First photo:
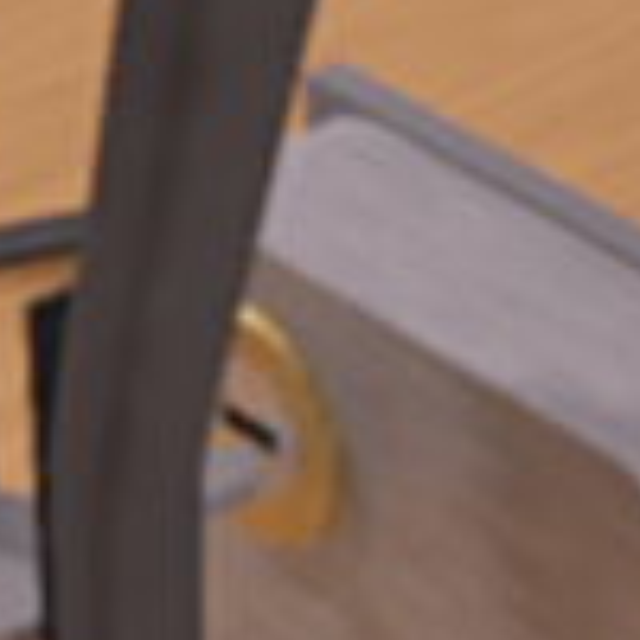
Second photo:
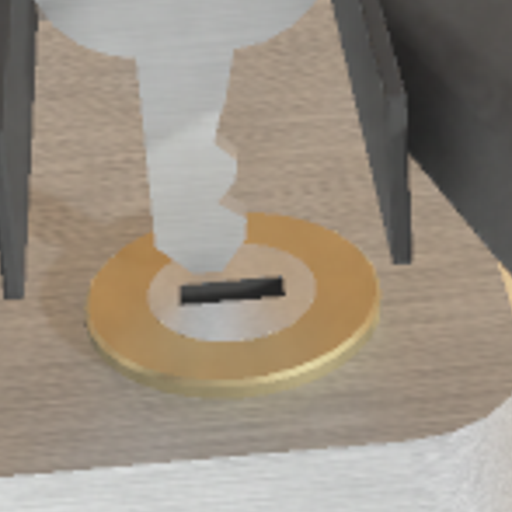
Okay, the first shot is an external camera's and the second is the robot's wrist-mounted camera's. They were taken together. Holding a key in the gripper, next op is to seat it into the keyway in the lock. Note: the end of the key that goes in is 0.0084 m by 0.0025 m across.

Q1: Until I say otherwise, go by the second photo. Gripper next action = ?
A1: Shift the key 1.9 mm right and 2.4 mm closer to the camera. Then push it straight in.
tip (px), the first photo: (252, 462)
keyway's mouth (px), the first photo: (250, 429)
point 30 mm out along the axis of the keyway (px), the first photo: (4, 530)
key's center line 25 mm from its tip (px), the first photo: (47, 547)
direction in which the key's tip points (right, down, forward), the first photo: [0.81, -0.30, 0.51]
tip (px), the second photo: (206, 264)
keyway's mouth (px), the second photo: (231, 291)
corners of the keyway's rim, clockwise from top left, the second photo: (178, 285), (282, 276), (285, 296), (179, 306)
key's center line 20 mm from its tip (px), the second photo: (188, 61)
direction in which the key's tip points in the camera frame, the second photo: [0.09, 0.90, 0.44]
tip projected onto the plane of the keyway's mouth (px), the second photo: (208, 276)
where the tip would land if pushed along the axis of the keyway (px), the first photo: (262, 458)
